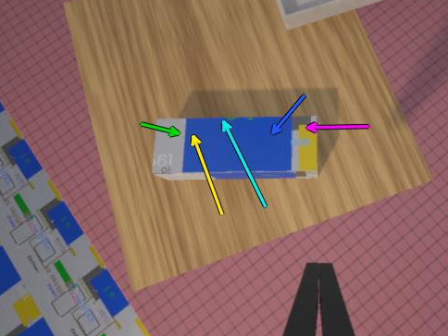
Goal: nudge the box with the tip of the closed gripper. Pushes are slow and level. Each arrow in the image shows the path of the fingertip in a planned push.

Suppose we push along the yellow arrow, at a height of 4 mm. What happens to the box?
It slides, and turns clockwise by about 30° (seen from above).
